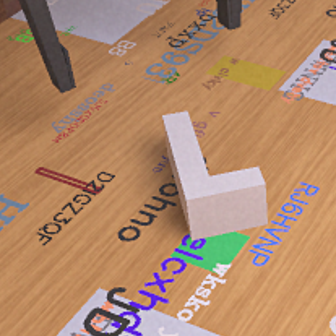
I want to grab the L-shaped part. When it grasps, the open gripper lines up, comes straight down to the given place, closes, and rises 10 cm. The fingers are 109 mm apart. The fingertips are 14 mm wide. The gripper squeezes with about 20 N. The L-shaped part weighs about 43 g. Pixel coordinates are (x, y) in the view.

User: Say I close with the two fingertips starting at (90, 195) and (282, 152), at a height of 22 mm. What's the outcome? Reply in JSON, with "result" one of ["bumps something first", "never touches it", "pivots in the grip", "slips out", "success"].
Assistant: {"result": "success"}
